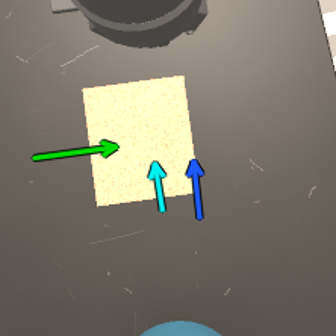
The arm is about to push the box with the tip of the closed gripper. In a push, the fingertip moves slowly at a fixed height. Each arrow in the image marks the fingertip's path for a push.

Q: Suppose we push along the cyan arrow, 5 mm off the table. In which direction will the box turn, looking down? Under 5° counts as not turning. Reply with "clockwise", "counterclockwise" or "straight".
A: straight
